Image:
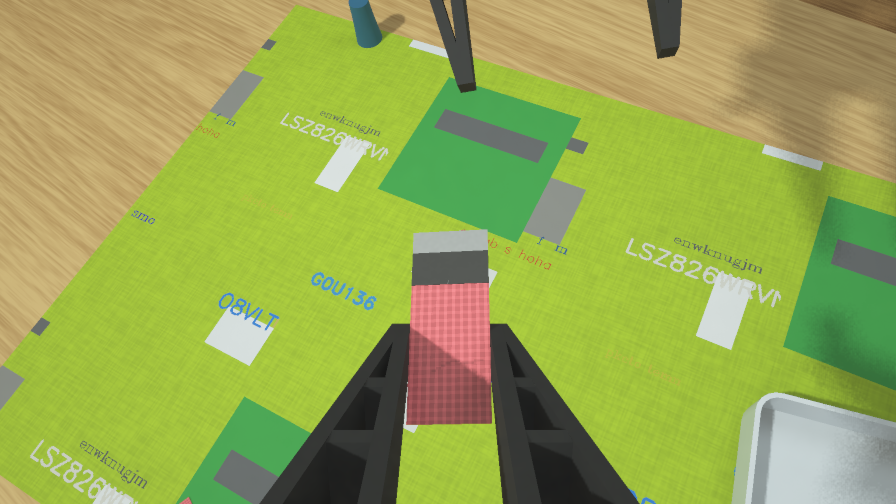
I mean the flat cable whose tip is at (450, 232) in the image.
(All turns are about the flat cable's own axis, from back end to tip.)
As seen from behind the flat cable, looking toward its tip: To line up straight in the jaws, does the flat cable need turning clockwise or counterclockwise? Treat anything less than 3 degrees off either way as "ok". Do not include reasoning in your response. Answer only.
clockwise

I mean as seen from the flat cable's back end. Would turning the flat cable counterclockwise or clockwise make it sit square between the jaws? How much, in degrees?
7 degrees clockwise

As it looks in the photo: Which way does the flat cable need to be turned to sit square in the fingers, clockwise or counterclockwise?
clockwise

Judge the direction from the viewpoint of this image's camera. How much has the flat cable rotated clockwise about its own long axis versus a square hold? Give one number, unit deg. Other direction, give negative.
-7
